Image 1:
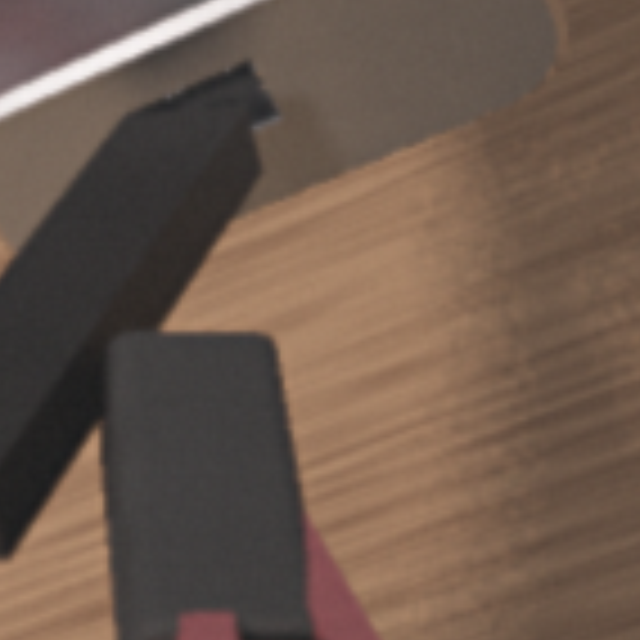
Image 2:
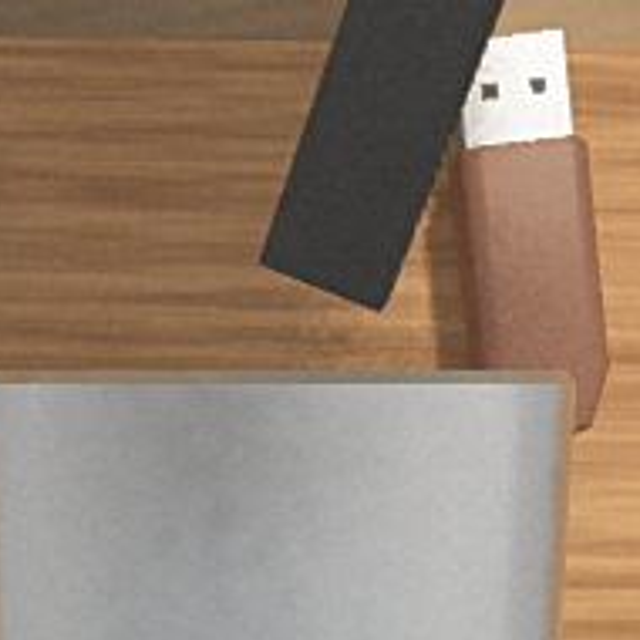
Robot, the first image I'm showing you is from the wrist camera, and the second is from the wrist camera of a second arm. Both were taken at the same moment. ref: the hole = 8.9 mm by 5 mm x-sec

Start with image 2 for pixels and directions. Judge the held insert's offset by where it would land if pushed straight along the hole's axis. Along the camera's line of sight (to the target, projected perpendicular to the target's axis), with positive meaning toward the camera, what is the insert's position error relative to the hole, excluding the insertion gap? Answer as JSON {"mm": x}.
{"mm": 2.2}
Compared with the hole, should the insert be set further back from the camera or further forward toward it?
Further back
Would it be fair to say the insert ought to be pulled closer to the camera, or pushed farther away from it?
pushed
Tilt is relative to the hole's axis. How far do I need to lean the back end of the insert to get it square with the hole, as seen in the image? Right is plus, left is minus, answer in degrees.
-20°
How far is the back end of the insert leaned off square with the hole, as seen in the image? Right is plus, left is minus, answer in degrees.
20°
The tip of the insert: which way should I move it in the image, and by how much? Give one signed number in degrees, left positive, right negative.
-20°
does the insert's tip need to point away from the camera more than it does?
no
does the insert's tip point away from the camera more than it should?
yes
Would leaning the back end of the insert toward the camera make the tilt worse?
Yes
